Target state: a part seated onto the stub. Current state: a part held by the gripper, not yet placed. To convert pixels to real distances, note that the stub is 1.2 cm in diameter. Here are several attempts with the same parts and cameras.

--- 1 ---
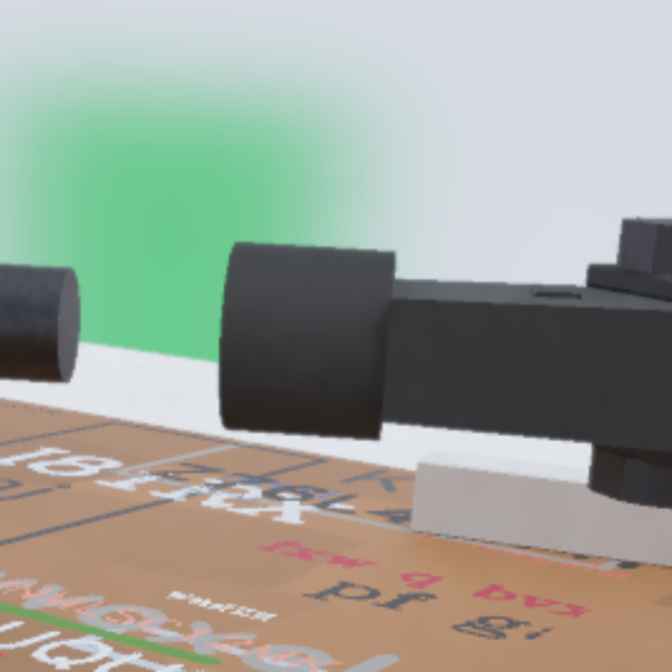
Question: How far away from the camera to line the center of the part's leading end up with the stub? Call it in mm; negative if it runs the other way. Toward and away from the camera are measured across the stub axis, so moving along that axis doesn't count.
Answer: 0.0
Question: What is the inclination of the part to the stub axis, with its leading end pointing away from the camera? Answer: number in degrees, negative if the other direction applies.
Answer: 0
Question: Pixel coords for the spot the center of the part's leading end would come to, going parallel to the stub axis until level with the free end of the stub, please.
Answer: (69, 326)
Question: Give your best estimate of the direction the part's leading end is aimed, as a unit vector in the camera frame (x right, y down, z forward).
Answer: [-0.99, -0.09, 0.09]
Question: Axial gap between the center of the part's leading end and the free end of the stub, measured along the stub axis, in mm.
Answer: 17.1 mm

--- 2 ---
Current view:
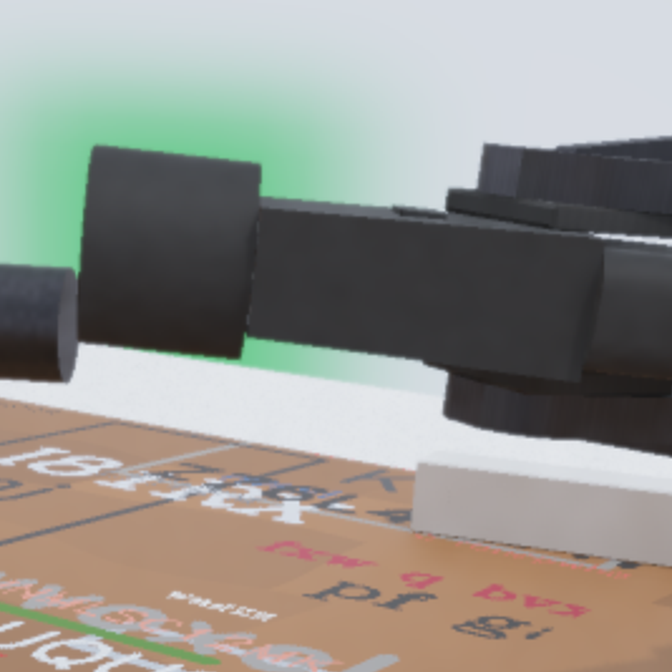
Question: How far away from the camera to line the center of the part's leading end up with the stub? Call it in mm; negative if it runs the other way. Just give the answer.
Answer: 6.4
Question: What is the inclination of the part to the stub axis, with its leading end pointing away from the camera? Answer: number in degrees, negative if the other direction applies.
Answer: -8
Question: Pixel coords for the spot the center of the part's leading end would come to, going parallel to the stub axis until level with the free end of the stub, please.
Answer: (59, 243)
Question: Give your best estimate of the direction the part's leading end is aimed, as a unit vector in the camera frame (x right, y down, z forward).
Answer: [-0.99, -0.09, -0.06]
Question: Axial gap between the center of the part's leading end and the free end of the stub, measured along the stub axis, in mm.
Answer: 2.6 mm

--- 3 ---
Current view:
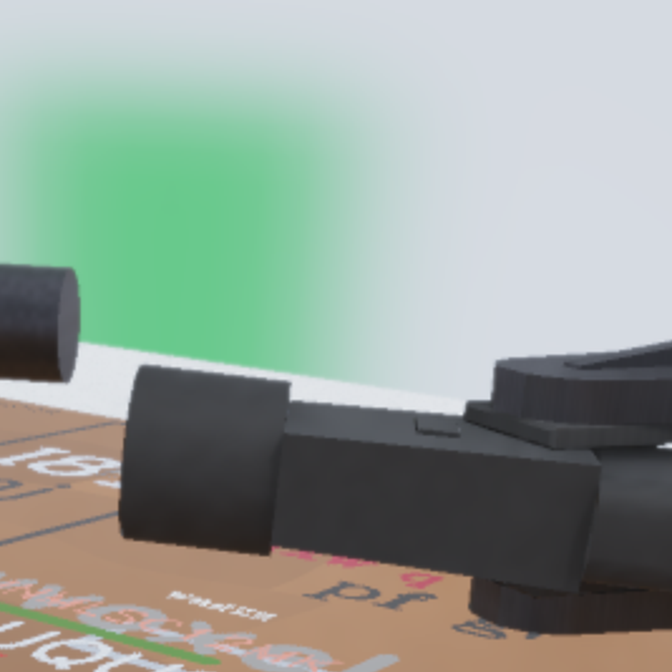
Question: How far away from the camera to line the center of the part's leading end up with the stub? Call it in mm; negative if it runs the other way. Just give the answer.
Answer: -6.4
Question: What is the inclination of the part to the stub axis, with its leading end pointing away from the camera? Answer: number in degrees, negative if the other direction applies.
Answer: -3
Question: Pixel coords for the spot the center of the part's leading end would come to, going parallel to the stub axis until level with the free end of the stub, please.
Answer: (75, 447)
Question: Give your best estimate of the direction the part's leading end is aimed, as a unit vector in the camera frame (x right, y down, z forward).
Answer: [-0.99, -0.12, 0.02]
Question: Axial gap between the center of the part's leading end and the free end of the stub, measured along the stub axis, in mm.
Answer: 6.3 mm

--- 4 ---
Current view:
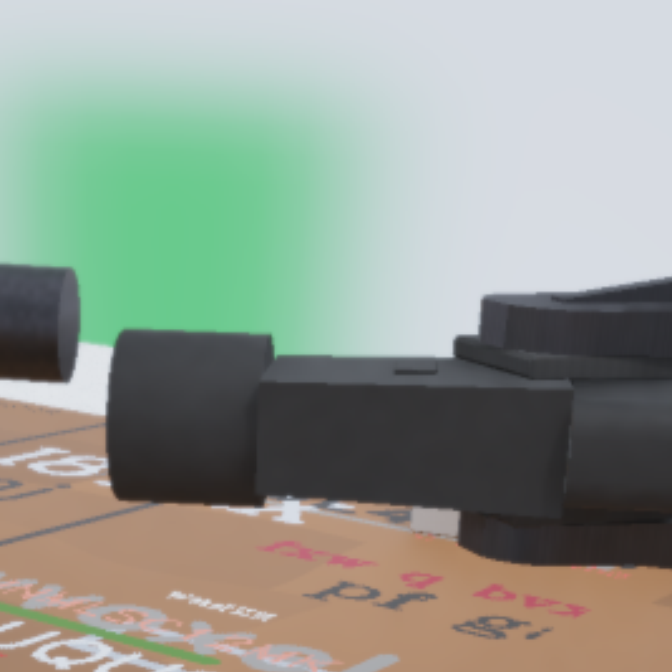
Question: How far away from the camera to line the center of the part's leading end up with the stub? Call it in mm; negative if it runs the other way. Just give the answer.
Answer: -12.0
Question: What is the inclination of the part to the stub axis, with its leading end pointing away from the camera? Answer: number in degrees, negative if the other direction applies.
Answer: 1
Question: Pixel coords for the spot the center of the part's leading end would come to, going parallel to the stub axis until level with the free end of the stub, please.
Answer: (86, 412)
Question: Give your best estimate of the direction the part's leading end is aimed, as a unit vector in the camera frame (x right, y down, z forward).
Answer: [-0.99, -0.06, 0.10]
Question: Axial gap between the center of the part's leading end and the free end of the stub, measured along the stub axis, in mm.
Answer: 4.0 mm

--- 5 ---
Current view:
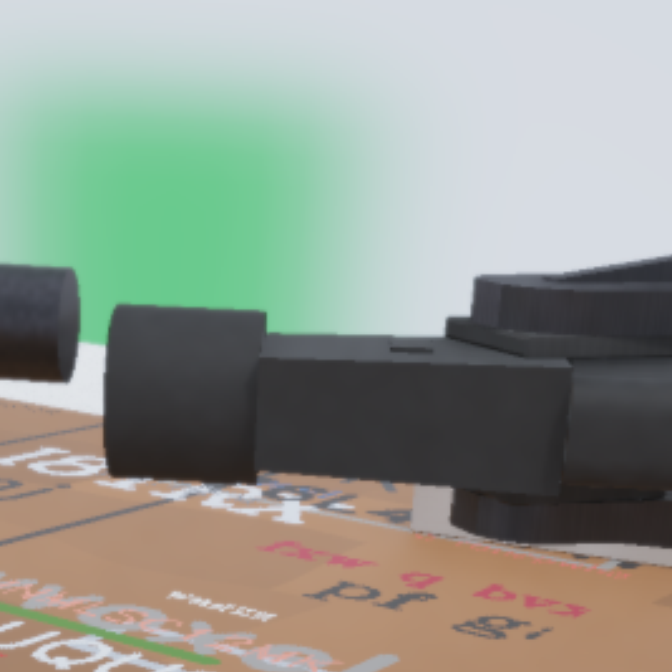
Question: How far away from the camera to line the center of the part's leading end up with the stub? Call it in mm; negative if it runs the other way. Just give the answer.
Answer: -11.2
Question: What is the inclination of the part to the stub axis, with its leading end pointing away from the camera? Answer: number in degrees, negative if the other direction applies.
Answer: -3
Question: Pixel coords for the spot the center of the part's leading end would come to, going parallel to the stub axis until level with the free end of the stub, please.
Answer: (86, 389)
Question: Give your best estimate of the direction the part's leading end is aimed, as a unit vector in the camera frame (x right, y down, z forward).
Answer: [-1.00, -0.06, 0.05]
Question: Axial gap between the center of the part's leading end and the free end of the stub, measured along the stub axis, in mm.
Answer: 3.2 mm

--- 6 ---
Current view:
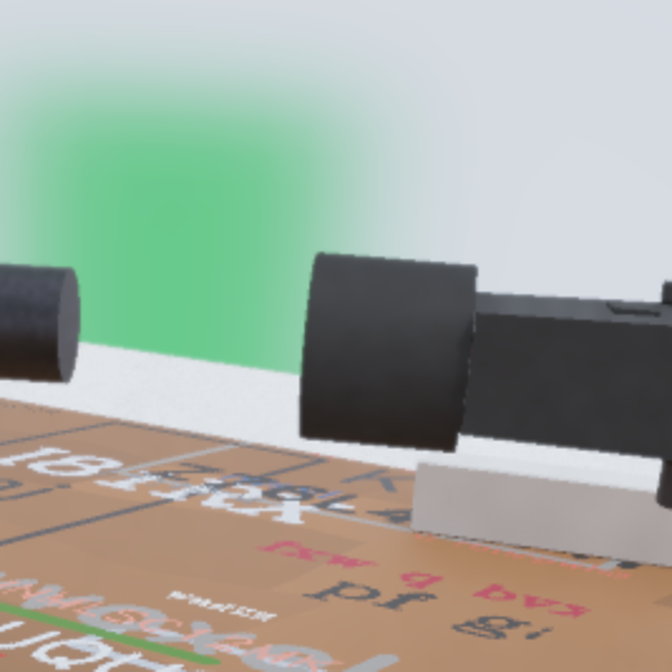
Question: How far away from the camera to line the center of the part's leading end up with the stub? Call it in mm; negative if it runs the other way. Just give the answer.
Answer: -1.9
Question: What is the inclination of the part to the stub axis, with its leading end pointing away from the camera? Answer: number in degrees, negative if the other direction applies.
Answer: -1
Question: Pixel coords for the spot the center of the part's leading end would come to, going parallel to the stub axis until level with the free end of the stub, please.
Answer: (72, 330)
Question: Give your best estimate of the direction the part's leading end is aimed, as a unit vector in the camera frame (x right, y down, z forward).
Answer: [-0.99, -0.11, 0.07]
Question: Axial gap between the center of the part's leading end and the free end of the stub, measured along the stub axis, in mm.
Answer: 25.2 mm

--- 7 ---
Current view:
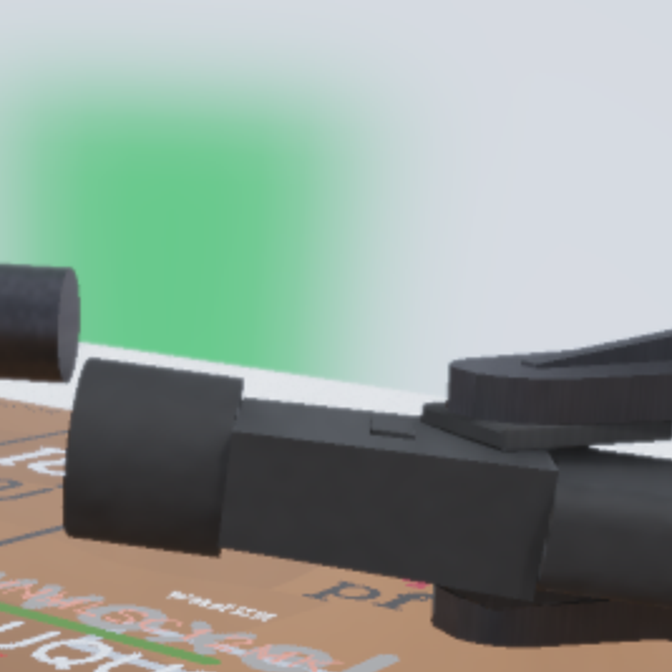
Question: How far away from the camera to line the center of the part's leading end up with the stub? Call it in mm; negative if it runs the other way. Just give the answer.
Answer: -0.5
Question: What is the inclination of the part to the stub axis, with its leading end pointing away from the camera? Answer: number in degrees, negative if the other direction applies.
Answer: -3
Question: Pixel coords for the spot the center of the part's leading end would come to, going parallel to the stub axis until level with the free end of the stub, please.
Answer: (64, 446)
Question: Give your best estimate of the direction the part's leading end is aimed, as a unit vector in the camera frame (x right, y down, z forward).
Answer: [-0.99, -0.14, 0.01]
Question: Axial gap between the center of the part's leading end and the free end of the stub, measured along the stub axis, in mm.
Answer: 1.4 mm

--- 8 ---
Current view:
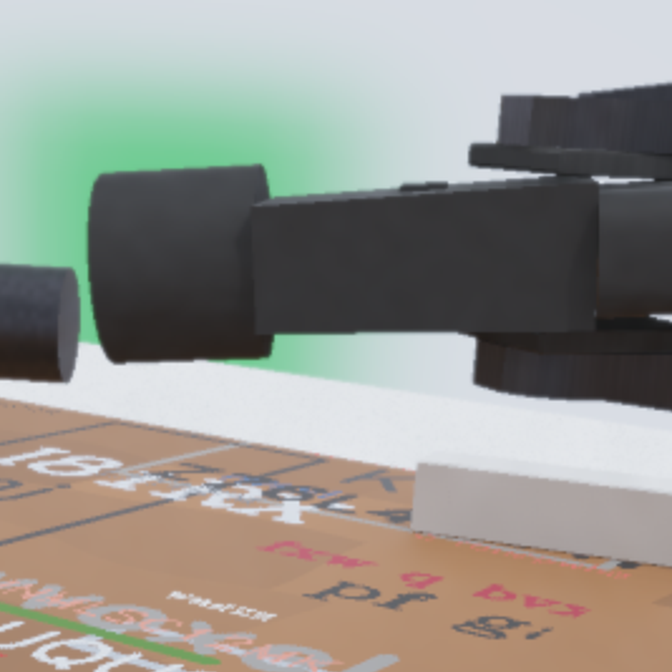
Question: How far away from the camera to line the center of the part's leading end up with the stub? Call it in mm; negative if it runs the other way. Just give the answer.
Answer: 0.1
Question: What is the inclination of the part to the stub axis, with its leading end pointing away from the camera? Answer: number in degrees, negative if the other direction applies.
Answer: 2
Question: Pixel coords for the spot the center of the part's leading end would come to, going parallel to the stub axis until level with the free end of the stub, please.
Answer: (71, 267)
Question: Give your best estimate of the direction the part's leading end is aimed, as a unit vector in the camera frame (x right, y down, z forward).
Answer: [-0.99, 0.00, 0.14]
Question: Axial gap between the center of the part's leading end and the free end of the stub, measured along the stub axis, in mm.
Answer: 3.8 mm
